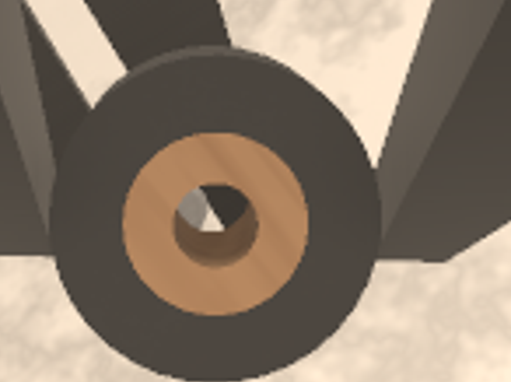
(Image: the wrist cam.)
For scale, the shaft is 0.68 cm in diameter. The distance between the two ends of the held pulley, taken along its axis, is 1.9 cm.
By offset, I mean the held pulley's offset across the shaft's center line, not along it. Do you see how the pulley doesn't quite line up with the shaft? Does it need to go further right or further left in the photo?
It needs to go further left.

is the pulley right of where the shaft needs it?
yes

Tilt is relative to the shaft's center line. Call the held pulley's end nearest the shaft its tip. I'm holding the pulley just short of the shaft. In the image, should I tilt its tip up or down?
Down

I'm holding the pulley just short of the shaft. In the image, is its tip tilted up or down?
Up

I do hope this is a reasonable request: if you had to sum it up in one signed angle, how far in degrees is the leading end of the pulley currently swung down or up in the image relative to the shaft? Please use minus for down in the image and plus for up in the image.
+6°

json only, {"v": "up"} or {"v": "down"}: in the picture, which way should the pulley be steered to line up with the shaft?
{"v": "down"}

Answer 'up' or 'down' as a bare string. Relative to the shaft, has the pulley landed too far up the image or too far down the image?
up

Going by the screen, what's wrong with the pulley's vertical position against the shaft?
It's high

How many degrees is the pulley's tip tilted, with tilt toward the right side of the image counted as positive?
2°

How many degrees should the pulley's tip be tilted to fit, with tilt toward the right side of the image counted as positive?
-2°

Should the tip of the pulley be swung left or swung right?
It should be swung left.
